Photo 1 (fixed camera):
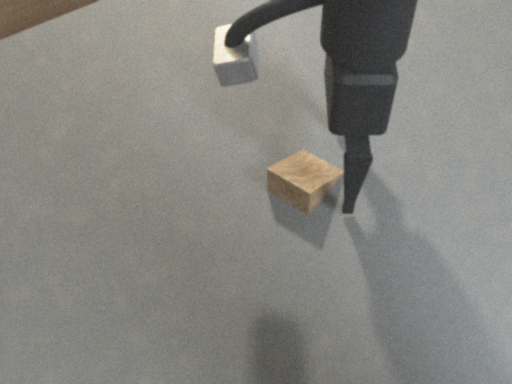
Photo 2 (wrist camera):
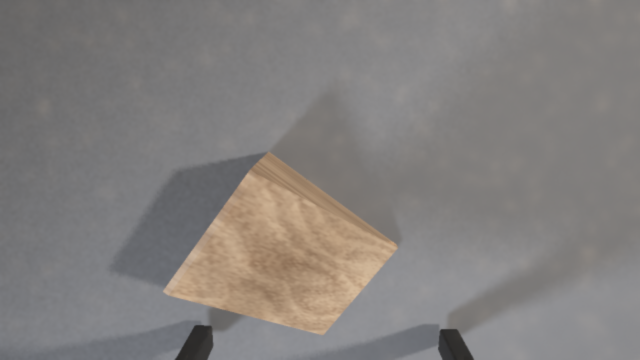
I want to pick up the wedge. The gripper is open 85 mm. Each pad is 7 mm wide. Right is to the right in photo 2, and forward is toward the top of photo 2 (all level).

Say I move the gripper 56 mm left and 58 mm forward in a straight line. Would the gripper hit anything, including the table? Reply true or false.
true
